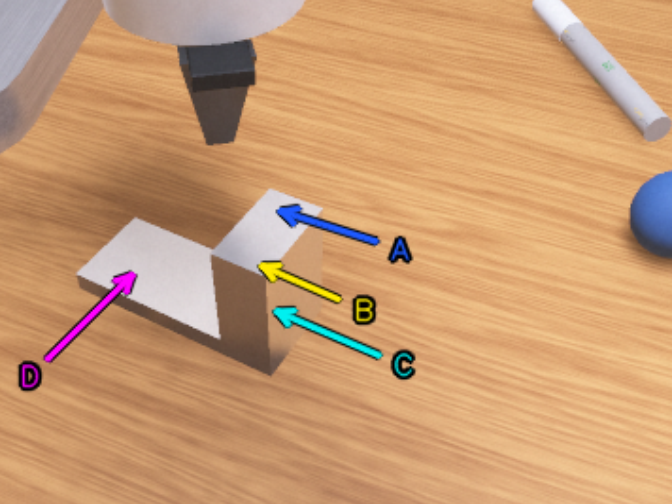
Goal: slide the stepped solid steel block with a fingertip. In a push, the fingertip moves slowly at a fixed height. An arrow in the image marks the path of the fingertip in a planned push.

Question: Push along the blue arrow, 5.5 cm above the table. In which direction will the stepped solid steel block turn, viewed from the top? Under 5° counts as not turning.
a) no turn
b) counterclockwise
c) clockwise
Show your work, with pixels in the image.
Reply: The push goes from (375, 241) to (281, 211).
In the image, it goes mostly left.
The center of mass is at (236, 283). Projected to the push's height, it's at (231, 225).
The push's line passes above the center of mass.
Pushing left, above the center of mass, turns it counterclockwise.
Answer: b
